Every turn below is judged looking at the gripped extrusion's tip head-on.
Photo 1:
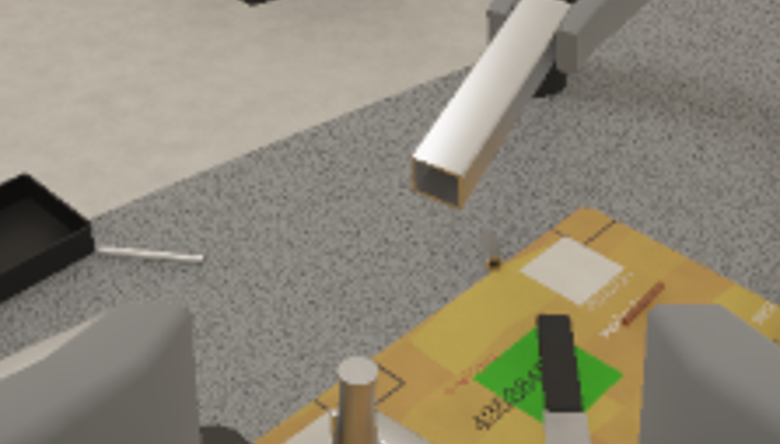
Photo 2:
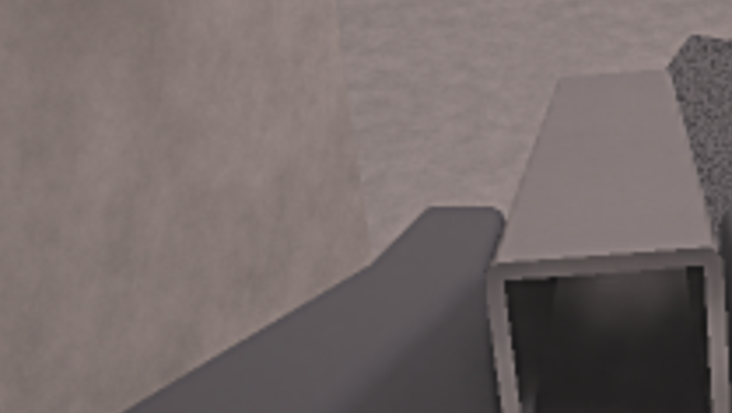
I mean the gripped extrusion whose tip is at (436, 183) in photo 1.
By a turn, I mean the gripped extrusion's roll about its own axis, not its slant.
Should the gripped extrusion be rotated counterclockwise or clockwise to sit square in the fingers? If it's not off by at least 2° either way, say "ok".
counterclockwise
